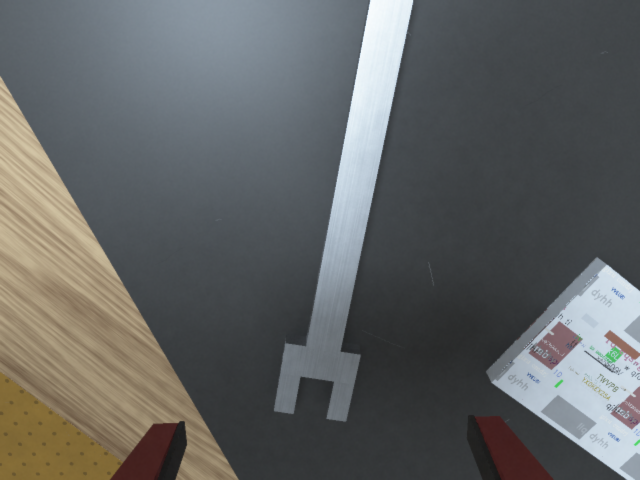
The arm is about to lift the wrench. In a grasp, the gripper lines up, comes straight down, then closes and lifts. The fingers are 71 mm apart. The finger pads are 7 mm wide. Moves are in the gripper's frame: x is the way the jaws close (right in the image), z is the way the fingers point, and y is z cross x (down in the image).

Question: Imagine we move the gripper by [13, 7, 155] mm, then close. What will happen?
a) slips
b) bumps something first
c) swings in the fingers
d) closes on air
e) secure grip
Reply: d

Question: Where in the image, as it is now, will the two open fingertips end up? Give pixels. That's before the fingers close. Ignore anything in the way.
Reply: [279, 252] and [417, 249]

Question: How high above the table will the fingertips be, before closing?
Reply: 18 mm

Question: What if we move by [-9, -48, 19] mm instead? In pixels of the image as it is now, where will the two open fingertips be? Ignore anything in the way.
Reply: [148, 231] and [424, 224]

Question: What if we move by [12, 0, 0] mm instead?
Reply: [235, 431] and [516, 425]

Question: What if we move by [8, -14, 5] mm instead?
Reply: [215, 371] and [495, 365]

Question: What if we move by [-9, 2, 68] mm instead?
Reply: [203, 321] and [396, 317]

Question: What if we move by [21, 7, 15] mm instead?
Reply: [276, 418] and [529, 413]

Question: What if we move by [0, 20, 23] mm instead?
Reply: [209, 440] and [444, 435]
